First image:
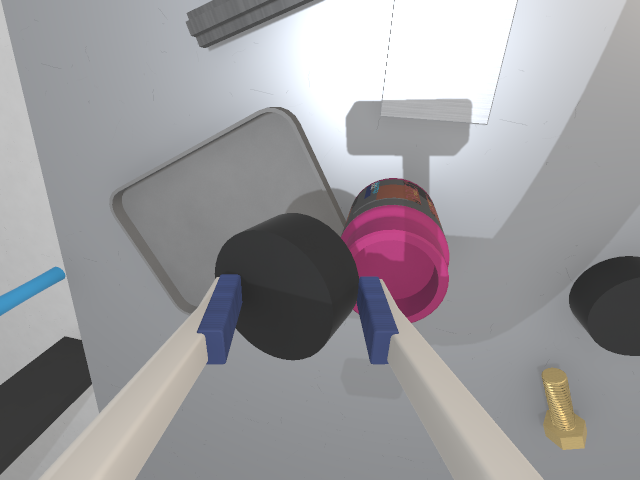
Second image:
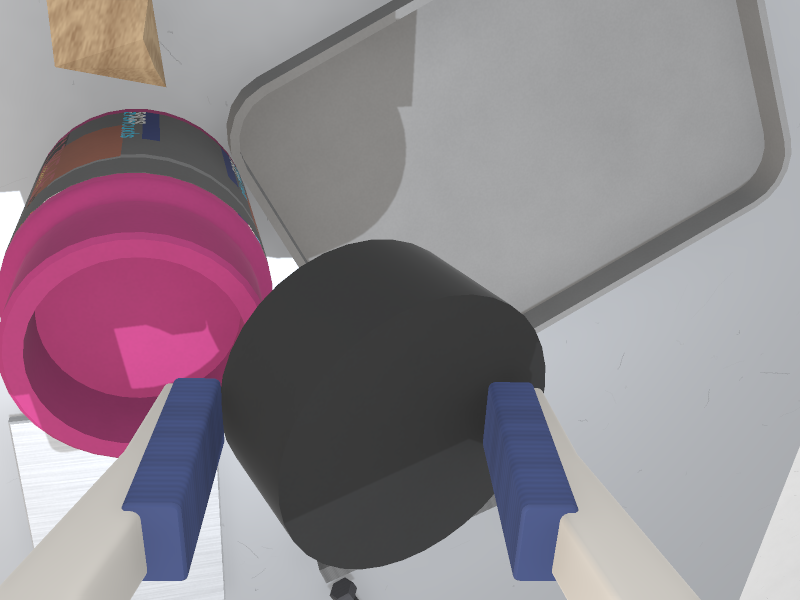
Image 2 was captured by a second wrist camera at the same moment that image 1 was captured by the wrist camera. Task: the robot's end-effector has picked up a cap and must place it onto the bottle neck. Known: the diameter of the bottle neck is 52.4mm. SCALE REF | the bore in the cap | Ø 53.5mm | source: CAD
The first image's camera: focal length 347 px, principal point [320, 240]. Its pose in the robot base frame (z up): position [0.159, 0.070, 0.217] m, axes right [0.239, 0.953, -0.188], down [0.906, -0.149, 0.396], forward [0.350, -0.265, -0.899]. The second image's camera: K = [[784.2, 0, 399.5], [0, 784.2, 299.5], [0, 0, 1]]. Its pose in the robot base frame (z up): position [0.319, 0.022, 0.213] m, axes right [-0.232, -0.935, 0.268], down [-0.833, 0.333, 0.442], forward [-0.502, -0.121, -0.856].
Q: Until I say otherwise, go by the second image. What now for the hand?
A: Swing the cap's back end 17 deg left and 4 deg to the near side, pivoting on its leading end. Shift the cap 41.2 mm left and 8.5 mm to the near side. Then slide it straight on.
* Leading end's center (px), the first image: [301, 272]
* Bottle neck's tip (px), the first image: [391, 281]
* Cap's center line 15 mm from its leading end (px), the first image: [283, 286]
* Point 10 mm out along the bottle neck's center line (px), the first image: [391, 292]
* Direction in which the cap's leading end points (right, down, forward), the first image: [0.47, -0.32, 0.82]
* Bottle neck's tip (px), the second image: [140, 355]
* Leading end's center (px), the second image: [353, 370]
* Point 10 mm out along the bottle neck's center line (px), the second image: [139, 382]
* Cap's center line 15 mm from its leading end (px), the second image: [392, 407]
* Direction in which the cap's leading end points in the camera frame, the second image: [-0.54, -0.42, 0.73]
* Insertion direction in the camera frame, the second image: [-0.27, -0.44, 0.86]
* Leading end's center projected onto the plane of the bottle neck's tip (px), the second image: [344, 349]
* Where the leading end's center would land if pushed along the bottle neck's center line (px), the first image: [305, 264]

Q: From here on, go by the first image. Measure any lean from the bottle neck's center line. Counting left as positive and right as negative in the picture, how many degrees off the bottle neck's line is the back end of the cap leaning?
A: 17°

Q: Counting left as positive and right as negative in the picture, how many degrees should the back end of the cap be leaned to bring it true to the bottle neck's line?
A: -17°
